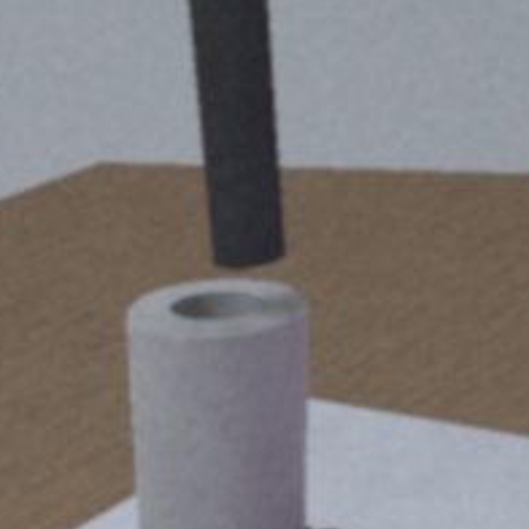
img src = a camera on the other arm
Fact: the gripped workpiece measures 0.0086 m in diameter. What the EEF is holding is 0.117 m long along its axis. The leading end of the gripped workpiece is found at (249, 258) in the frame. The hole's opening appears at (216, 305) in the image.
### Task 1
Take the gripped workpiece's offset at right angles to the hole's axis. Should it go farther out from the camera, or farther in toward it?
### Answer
Farther out from the camera, 3.4 mm.
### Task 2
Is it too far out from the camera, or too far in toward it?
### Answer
Too far in toward the camera, 3.4 mm.
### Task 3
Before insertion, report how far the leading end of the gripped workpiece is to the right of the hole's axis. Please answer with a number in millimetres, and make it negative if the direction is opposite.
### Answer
+4.1
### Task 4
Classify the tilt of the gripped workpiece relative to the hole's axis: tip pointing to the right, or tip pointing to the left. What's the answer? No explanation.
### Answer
Right
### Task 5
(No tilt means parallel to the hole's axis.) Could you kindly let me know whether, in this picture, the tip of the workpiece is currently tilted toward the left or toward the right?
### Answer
The tip is tilted toward the right.
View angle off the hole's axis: 72°
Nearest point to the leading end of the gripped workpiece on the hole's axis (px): (214, 253)
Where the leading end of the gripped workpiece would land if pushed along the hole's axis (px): (249, 311)
